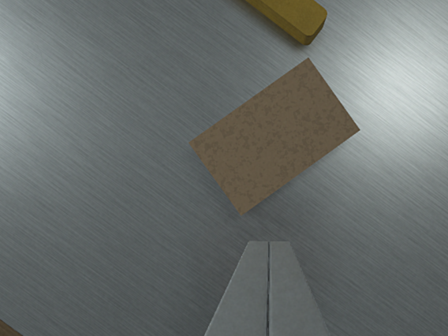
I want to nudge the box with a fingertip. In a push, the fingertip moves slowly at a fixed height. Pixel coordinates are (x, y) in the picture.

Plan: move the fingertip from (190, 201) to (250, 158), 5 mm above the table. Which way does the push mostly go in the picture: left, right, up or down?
right

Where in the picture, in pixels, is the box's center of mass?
(274, 138)

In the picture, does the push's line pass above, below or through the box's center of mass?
Through it

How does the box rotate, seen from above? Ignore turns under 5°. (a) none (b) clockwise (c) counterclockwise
a
